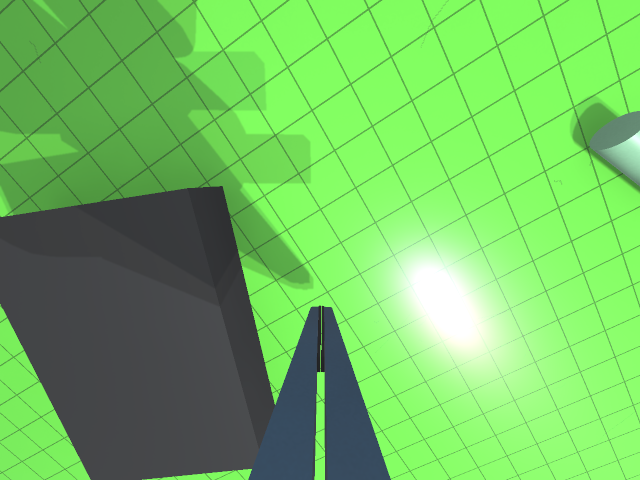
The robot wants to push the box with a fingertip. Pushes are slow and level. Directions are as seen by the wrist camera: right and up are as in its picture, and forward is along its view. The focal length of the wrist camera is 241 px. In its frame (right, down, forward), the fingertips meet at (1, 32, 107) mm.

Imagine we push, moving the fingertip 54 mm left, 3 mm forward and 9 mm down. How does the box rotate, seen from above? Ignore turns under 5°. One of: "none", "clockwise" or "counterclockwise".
none
